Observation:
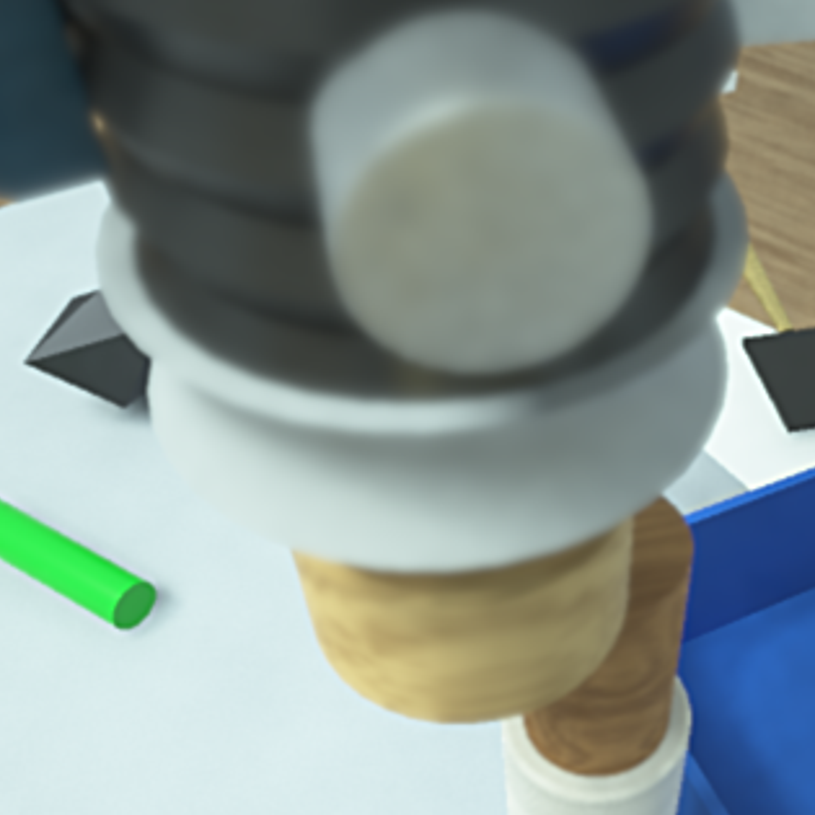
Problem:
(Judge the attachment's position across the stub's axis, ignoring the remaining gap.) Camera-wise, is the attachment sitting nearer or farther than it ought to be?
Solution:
nearer
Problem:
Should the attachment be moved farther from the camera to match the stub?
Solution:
Yes
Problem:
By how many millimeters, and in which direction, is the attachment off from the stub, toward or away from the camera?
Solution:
7.3 mm toward the camera
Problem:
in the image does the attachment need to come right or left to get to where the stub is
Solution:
right
